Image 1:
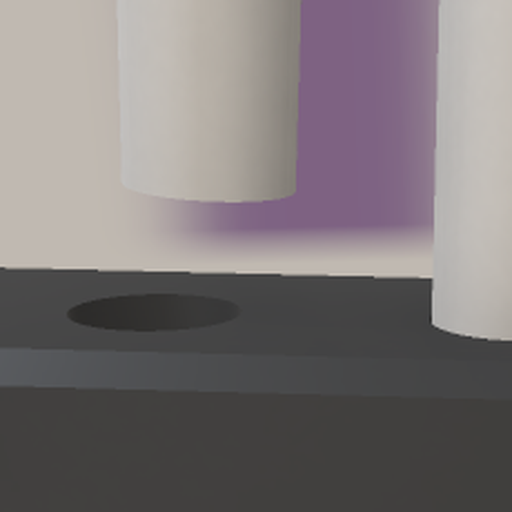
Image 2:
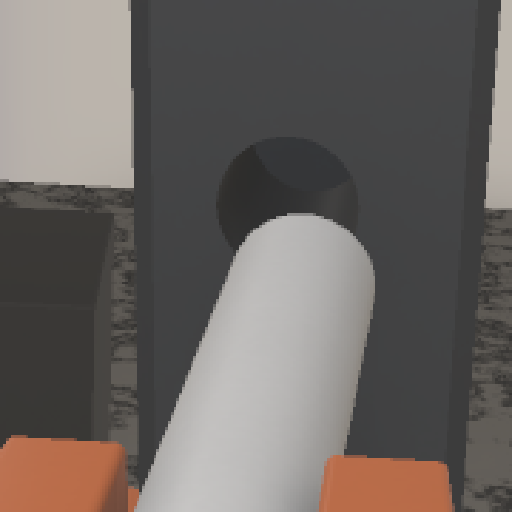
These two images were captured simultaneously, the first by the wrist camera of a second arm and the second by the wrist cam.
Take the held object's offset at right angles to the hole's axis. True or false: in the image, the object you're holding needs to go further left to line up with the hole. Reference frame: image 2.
True
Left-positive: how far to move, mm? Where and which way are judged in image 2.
3.0 mm
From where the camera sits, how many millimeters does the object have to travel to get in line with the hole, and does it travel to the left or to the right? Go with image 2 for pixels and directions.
3.0 mm, to the left
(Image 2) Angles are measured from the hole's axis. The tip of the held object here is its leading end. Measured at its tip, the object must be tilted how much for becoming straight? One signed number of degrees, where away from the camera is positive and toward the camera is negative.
+3°
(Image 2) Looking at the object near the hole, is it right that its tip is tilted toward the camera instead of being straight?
Yes
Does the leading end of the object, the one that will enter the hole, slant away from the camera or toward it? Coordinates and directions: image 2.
toward
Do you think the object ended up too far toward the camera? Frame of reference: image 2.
No
